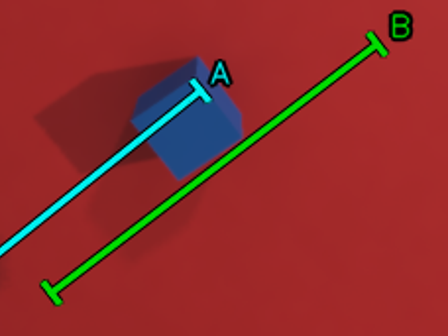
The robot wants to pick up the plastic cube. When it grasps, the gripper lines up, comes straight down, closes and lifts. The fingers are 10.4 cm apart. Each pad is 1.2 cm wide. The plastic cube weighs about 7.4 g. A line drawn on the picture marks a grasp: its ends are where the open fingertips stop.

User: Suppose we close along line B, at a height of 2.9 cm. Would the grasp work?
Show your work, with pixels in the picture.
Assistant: Open fingertips: [51, 292] and [377, 44]
Way in: clear.
Between the pads: nothing. They close 0.8 cm short of it.
Answer: No
